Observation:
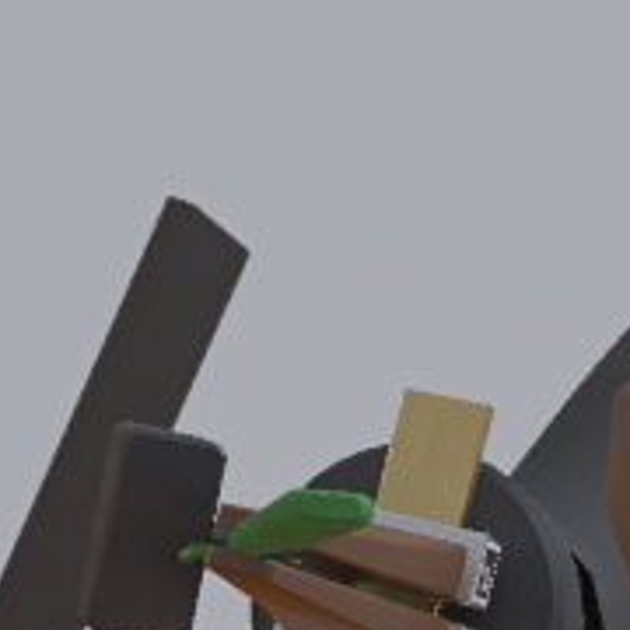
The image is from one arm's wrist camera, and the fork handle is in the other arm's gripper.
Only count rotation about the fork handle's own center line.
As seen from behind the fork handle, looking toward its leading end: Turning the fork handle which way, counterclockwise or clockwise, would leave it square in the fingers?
counterclockwise

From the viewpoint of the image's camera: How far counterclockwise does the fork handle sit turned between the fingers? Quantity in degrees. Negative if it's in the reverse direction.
10

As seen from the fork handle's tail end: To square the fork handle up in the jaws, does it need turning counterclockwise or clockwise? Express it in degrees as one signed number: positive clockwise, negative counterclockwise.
-10

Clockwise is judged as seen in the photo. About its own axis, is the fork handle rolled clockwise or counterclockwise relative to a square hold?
counterclockwise
